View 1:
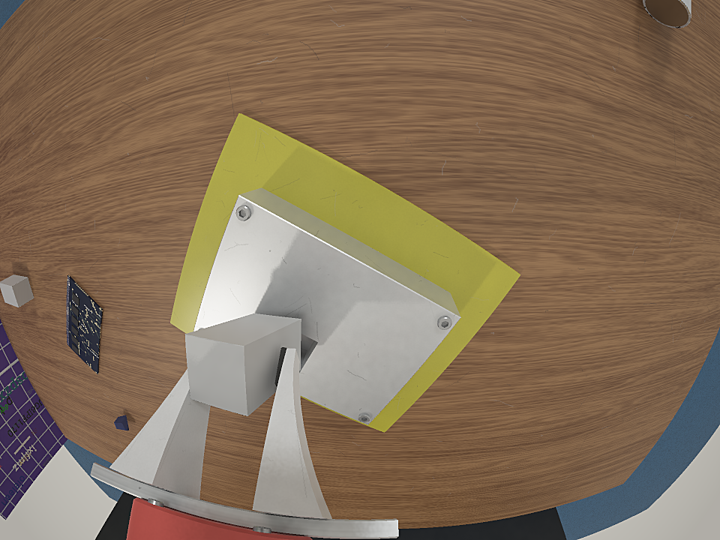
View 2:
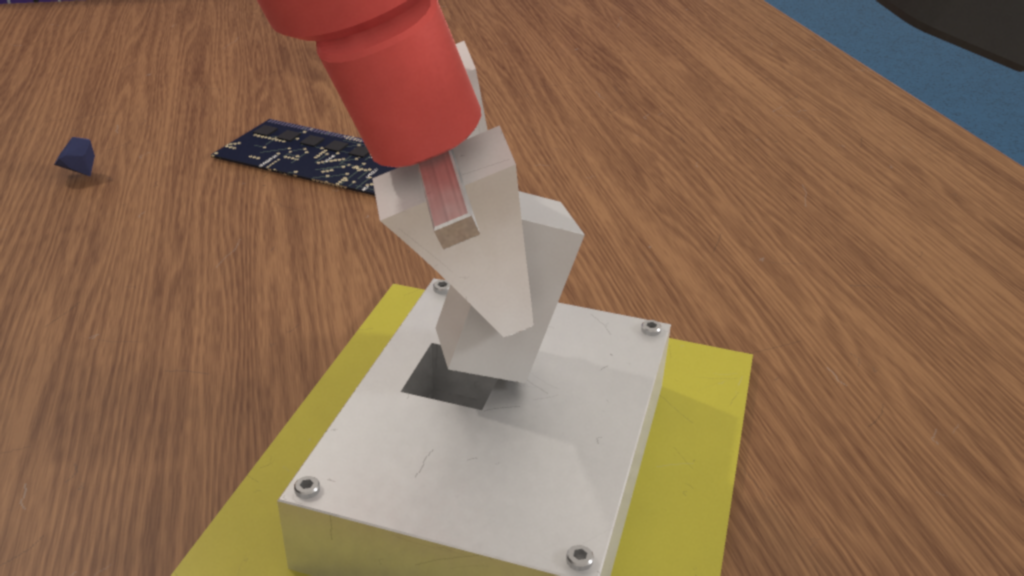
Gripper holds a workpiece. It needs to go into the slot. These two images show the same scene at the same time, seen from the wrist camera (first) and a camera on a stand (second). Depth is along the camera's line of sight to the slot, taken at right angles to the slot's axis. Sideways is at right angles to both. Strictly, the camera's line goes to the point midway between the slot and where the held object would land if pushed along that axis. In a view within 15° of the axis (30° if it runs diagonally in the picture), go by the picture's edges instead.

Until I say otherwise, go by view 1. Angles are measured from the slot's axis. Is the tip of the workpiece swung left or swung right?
It's swung right.

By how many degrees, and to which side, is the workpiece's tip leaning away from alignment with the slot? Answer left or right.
15 degrees, right

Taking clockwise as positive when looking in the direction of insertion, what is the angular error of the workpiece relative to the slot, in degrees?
-29°

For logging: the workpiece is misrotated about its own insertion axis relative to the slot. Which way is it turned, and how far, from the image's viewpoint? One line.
counterclockwise 29 degrees

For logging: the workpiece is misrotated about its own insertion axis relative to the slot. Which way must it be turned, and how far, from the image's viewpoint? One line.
clockwise 29 degrees

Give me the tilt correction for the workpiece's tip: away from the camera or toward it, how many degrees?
Toward the camera, 14°

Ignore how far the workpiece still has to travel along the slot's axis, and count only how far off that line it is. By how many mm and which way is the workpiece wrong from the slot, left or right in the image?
4.6 mm left

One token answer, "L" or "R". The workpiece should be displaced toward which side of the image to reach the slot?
R

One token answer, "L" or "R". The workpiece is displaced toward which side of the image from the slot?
L

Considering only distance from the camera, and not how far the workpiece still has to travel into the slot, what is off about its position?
It is too close to the camera

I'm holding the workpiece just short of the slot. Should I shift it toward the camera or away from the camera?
I should shift it away from the camera.
